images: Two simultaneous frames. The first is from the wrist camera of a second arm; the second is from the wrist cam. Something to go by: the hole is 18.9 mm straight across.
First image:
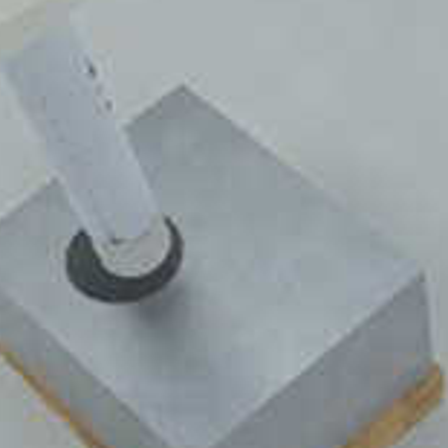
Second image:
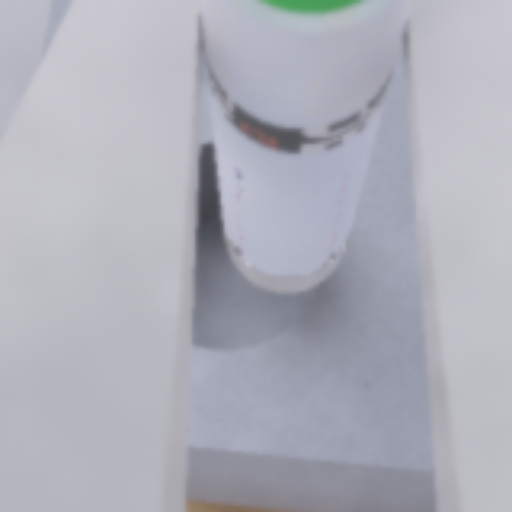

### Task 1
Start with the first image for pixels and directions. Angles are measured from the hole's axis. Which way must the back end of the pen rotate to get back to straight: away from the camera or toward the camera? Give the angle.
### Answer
Away from the camera, 5.3°
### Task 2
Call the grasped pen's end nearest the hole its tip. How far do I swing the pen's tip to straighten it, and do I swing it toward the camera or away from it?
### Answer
5.3°, toward the camera
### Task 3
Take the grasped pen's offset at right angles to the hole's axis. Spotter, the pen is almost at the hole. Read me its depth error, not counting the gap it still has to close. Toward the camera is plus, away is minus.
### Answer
+5.2 mm
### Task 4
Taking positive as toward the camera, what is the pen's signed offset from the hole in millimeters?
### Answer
+5.2 mm
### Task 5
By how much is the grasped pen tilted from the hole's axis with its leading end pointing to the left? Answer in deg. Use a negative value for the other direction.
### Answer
-5.5
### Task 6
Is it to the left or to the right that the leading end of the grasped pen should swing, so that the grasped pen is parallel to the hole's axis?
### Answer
left
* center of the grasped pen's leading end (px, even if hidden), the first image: [136, 248]
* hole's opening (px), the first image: [123, 254]
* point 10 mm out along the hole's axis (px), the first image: [111, 213]
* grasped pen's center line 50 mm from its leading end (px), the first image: [36, 44]
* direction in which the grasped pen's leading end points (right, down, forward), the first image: [0.21, 0.46, 0.86]
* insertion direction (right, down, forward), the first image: [0.14, 0.56, 0.81]
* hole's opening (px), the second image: [227, 241]
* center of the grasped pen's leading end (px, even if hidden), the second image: [286, 228]
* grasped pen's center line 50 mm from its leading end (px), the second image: [297, 88]
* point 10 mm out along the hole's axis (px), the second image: [222, 206]
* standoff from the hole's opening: 6.9 mm
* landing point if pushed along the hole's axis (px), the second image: [287, 252]
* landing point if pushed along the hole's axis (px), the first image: [144, 275]
